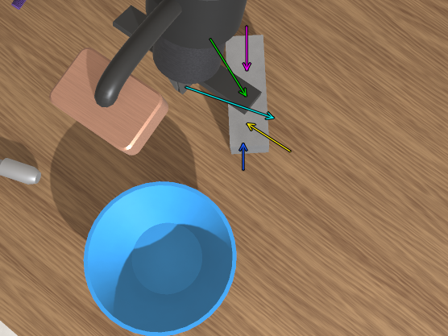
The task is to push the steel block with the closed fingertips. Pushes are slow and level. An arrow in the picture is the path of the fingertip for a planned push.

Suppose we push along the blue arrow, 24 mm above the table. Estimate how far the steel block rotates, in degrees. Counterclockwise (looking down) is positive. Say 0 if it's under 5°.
0
